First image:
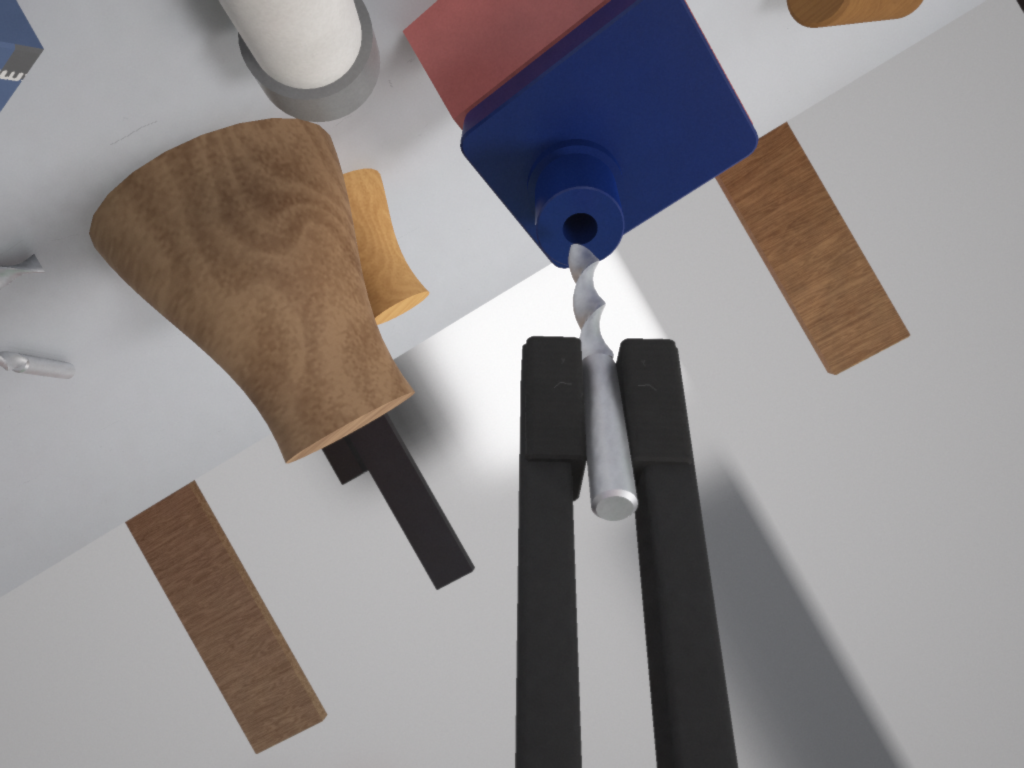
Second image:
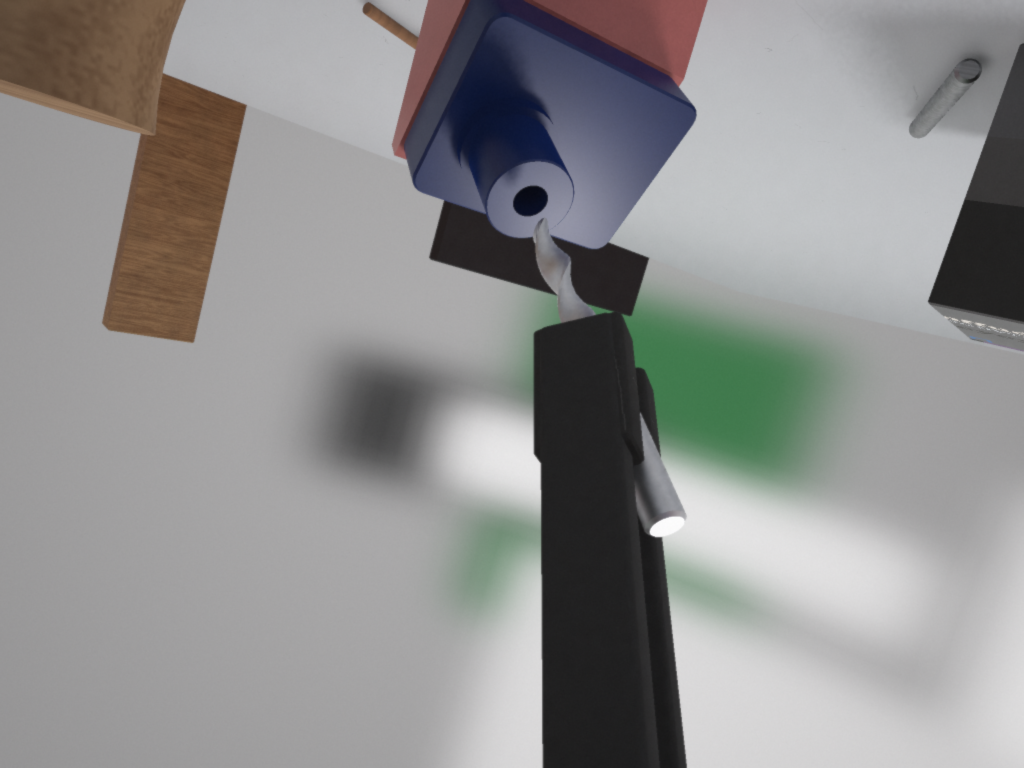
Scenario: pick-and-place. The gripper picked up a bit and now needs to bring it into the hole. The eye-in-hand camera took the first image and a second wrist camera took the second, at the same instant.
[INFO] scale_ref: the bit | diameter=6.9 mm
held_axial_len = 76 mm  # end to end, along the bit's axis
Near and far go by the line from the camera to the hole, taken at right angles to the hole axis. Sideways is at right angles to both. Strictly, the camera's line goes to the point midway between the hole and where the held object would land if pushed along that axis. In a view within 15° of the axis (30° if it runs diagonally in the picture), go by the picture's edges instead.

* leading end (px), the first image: (582, 253)
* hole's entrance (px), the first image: (580, 228)
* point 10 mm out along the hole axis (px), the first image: (582, 249)
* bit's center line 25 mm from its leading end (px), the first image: (590, 315)
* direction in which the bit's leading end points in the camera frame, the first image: [0.01, -0.63, 0.77]
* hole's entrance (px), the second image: (530, 201)
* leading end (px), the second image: (540, 230)
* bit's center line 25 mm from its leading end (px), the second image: (573, 306)
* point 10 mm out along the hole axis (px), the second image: (541, 227)
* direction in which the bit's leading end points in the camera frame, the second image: [-0.23, -0.73, 0.64]
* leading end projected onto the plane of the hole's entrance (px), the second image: (528, 202)
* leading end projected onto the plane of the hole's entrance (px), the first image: (580, 230)
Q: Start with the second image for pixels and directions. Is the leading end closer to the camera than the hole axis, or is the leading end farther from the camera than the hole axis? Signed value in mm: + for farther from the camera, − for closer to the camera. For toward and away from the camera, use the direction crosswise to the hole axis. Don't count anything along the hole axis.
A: 0.0
